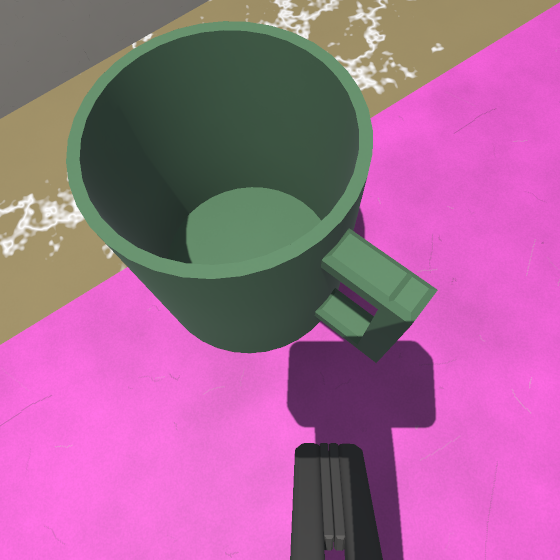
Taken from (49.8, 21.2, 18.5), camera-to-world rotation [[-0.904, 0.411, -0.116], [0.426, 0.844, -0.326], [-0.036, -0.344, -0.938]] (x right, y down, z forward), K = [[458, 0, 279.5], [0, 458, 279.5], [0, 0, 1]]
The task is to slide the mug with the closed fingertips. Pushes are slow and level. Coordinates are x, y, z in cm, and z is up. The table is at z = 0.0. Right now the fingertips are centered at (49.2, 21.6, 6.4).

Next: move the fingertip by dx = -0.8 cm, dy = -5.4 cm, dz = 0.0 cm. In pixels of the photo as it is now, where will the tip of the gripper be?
(266, 256)

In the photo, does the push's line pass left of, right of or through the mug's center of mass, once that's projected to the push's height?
Through it

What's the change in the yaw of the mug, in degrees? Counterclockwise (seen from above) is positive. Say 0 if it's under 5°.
0
